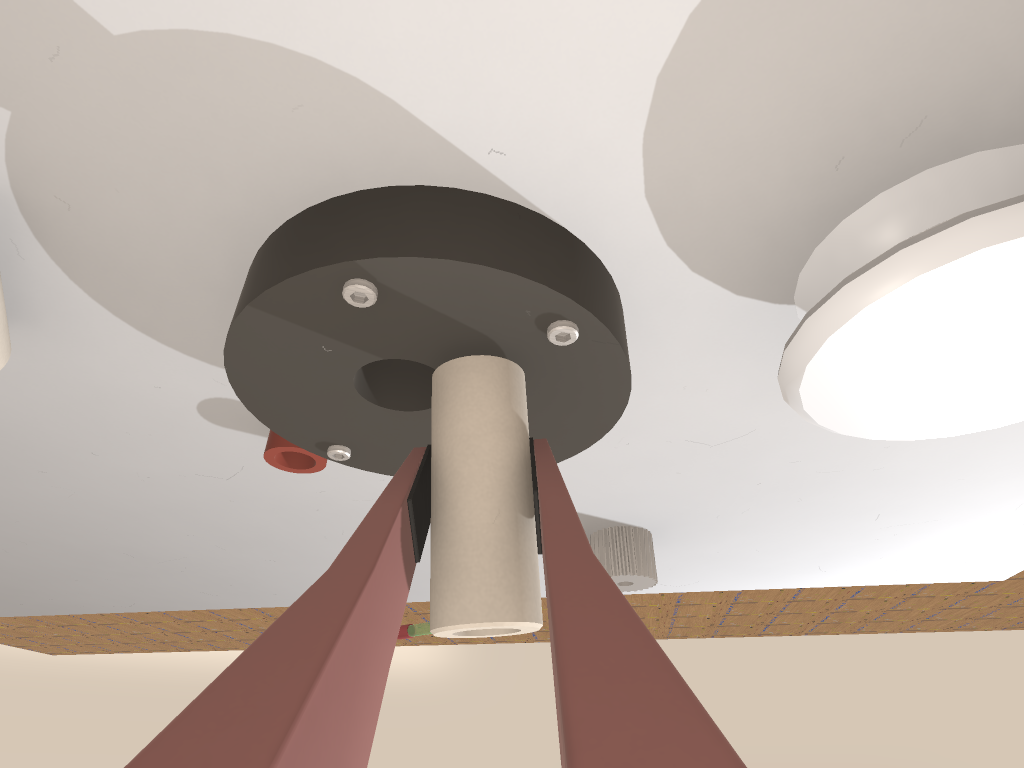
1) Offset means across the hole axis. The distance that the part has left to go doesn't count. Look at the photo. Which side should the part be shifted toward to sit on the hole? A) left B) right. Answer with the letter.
A
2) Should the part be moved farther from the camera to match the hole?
Yes
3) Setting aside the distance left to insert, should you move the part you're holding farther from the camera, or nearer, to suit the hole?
Farther
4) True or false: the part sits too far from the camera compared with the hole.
False
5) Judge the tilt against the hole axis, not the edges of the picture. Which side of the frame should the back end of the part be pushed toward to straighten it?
Left
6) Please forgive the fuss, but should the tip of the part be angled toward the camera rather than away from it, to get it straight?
No
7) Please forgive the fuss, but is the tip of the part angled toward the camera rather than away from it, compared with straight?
Yes
